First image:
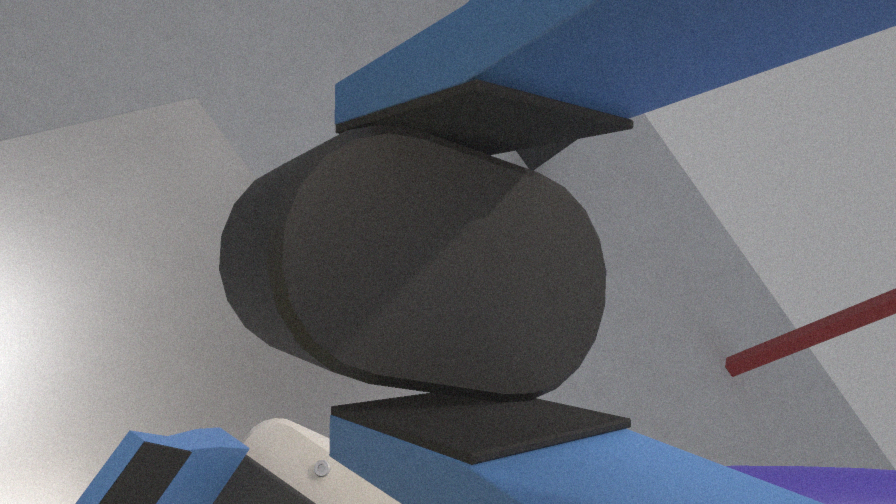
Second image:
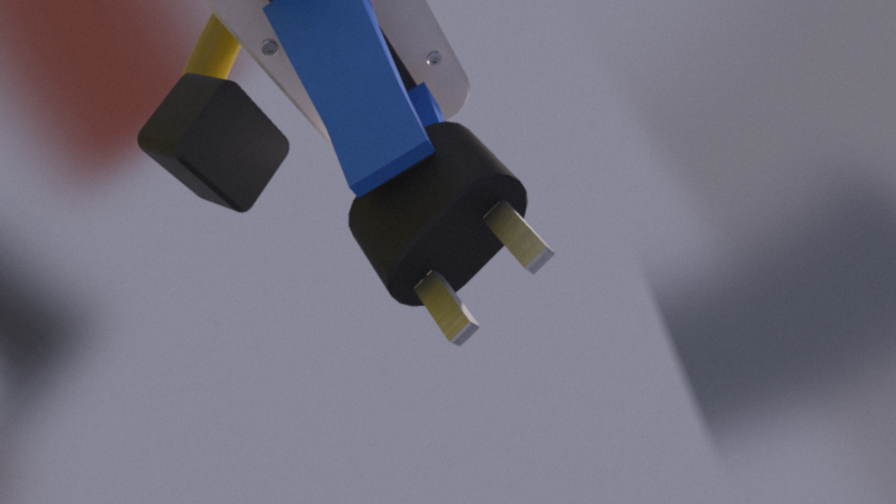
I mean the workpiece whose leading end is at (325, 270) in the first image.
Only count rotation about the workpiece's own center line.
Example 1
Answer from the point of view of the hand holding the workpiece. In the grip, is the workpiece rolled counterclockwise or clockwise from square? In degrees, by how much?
Clockwise, 11°
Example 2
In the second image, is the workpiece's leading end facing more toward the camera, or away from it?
Toward
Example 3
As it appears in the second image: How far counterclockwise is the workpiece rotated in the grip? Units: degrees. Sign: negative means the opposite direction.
11
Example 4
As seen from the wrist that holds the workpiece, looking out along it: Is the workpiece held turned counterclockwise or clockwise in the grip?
Clockwise
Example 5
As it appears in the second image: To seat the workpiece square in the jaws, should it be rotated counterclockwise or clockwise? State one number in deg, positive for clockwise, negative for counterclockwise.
11
